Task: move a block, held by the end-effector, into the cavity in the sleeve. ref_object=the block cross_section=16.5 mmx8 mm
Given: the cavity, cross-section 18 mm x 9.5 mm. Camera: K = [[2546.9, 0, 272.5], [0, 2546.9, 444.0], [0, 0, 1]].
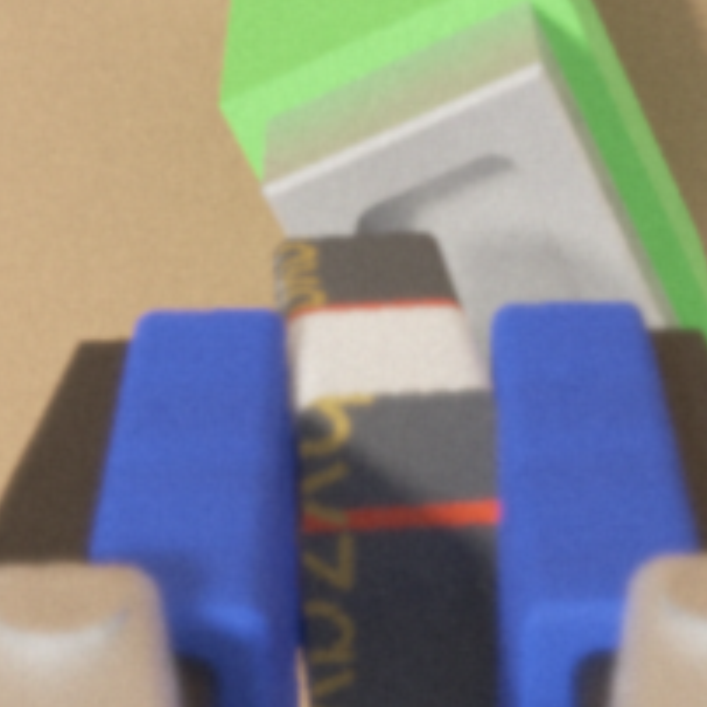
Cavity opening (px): (496, 322)
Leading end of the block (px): (361, 396)
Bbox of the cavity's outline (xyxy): [342, 143, 645, 489]
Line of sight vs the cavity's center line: 26 degrees
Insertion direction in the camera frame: [0.02, -0.48, 0.88]
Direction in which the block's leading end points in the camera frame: [-0.05, -0.38, 0.92]
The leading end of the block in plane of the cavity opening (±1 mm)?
No
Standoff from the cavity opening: 12 mm
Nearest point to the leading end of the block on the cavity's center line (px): (510, 432)
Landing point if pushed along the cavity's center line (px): (359, 288)
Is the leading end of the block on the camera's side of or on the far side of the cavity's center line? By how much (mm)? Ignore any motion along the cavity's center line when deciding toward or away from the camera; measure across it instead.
Camera's side, 3 mm
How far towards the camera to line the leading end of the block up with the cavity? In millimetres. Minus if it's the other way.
-3
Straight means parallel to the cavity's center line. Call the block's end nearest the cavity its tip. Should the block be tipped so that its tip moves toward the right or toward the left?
Its tip should move toward the right.
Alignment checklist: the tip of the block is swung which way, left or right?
left
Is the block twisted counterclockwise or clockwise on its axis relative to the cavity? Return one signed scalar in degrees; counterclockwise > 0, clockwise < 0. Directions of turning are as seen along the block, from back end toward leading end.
-24
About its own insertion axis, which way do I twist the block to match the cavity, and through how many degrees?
Counterclockwise, through 24 degrees.
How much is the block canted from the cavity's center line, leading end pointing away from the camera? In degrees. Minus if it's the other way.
6
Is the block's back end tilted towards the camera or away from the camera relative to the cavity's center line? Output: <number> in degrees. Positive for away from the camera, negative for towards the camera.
-6
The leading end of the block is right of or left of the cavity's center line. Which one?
Left
